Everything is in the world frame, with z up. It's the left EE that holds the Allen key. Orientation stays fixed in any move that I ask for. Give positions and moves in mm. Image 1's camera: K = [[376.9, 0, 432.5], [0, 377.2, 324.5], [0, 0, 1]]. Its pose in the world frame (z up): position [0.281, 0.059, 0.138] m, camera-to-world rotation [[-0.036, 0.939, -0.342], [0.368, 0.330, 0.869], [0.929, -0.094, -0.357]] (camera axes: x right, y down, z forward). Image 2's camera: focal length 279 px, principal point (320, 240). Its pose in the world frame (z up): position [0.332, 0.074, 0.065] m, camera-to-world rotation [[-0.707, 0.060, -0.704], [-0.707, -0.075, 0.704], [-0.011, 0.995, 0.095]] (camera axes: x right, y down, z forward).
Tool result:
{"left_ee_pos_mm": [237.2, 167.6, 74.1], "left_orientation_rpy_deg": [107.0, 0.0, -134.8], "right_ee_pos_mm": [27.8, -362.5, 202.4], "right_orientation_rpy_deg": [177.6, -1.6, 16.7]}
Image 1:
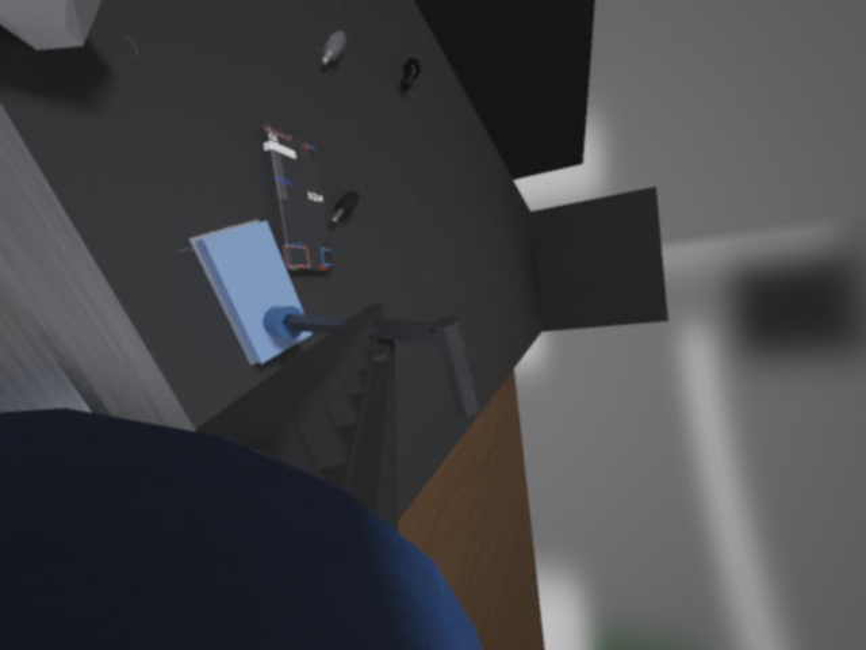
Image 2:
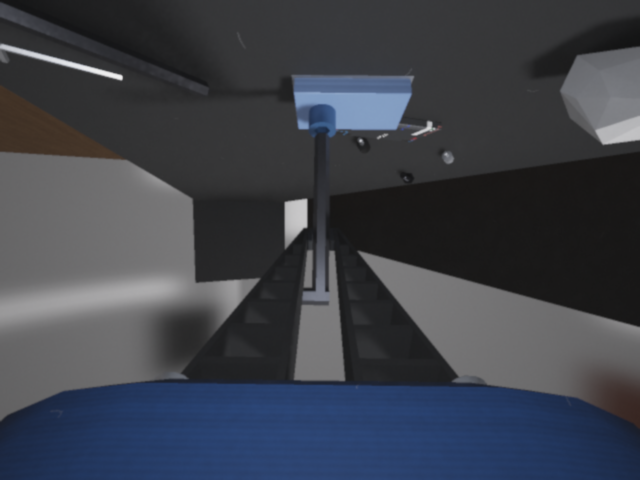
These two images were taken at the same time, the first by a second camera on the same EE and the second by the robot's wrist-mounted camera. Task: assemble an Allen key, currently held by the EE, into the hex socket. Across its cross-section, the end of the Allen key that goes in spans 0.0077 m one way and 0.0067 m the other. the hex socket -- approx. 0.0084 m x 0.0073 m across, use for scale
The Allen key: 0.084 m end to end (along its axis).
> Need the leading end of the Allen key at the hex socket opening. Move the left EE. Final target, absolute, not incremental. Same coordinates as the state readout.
[236.6, 168.1, 71.4]
